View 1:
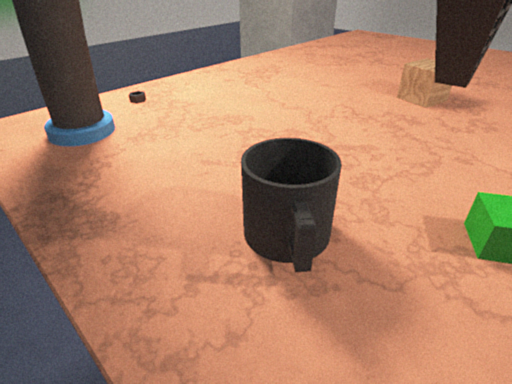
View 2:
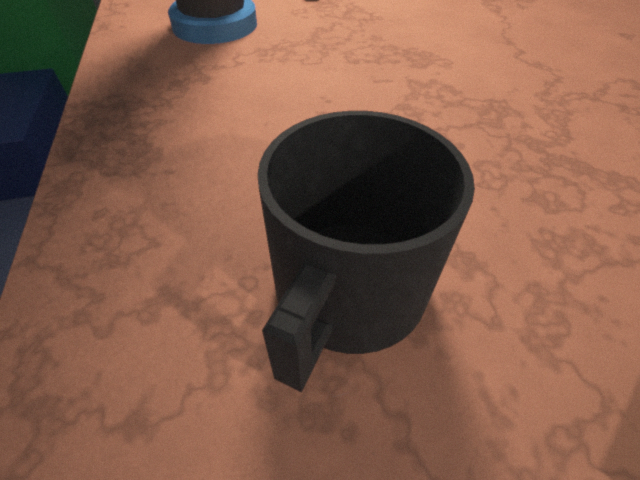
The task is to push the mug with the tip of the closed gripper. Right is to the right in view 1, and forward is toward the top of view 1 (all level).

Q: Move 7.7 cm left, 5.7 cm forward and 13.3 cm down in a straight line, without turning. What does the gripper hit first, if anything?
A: The mug
